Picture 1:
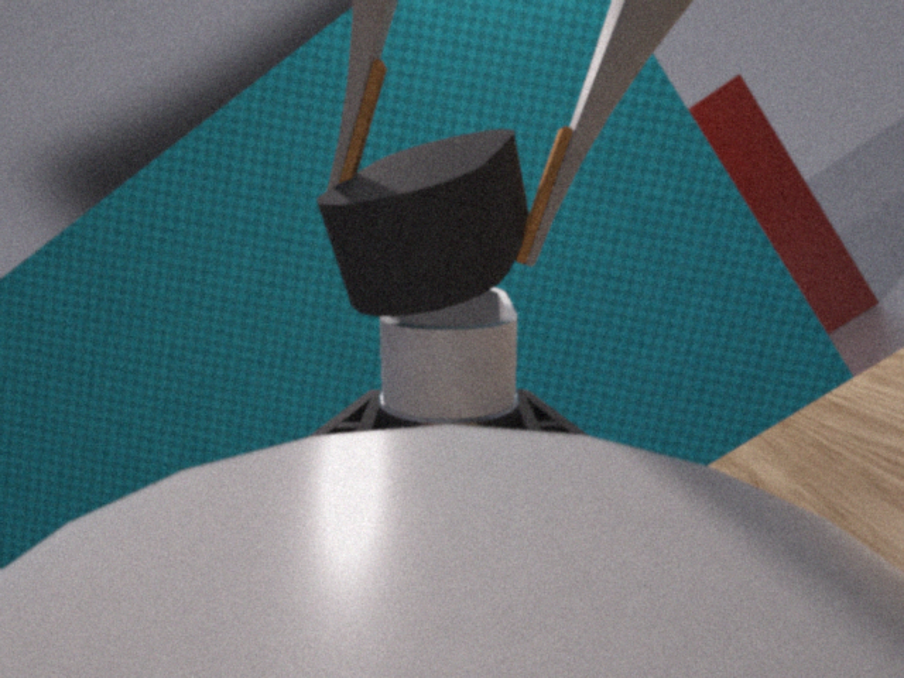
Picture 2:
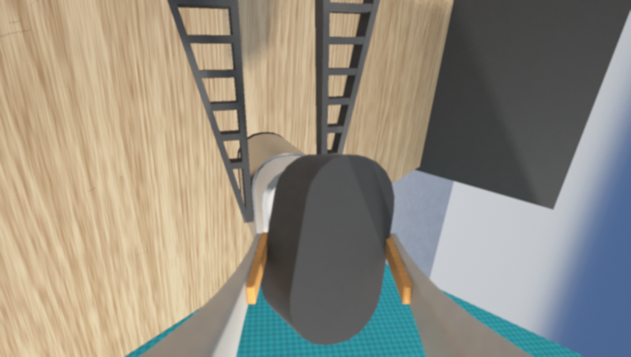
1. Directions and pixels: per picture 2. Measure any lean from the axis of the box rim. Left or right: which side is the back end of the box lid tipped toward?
Right
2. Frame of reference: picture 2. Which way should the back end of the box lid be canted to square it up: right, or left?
It should be canted left.
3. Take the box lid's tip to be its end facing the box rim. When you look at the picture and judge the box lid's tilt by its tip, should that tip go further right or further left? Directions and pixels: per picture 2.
The tip should go further right.
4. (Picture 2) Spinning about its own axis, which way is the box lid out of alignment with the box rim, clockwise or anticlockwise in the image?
It's out clockwise.
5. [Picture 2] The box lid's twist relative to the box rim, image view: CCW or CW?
CW
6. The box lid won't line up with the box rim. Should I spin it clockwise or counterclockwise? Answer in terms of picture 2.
Spin it 18° counterclockwise.
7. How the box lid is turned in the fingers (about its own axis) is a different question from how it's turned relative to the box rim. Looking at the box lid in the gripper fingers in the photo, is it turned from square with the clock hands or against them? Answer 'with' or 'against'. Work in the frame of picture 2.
with
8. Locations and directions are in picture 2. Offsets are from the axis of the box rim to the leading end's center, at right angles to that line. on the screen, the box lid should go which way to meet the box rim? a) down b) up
a
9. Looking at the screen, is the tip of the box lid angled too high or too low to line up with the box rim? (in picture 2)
Too low
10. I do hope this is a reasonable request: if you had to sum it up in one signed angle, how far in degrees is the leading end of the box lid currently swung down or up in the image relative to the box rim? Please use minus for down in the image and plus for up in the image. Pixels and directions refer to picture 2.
-11°
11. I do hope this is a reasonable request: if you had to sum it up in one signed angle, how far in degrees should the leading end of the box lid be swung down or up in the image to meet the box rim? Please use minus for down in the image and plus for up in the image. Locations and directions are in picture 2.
+11°
